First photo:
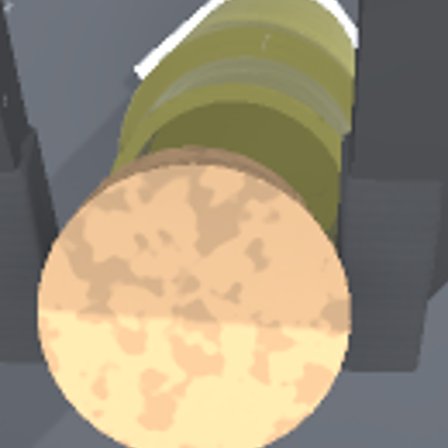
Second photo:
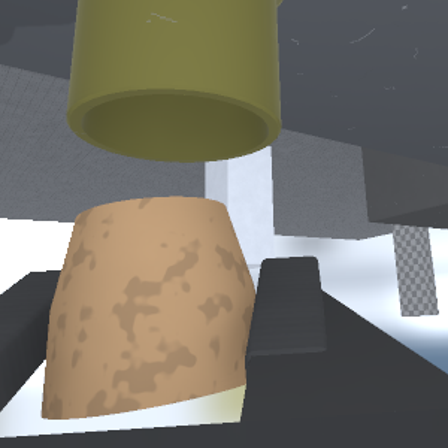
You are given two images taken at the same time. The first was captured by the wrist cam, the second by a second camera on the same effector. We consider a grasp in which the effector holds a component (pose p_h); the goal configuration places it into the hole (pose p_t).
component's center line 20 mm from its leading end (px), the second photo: (161, 356)
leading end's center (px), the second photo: (154, 215)
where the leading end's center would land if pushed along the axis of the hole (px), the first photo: (207, 219)
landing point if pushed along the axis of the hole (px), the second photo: (158, 133)
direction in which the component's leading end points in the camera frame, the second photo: [-0.14, -0.95, 0.28]
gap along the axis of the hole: 13.1 mm

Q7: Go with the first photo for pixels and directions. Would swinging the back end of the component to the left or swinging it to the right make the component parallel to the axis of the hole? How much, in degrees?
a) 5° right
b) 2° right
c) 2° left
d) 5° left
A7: d

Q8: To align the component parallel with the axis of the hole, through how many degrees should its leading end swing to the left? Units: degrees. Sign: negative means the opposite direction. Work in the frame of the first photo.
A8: -5
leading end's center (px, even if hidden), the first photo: (197, 248)
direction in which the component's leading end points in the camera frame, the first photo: [-0.06, -0.44, 0.89]
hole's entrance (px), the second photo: (179, 132)
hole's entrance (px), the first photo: (235, 220)
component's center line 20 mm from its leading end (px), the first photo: (195, 306)
